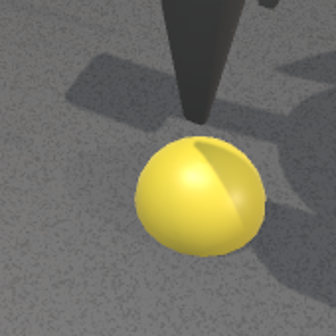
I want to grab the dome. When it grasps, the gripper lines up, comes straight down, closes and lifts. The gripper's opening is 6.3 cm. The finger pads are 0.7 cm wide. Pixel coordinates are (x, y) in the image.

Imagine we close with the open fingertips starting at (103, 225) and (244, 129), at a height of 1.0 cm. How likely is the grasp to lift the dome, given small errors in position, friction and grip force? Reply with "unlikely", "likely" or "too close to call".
too close to call
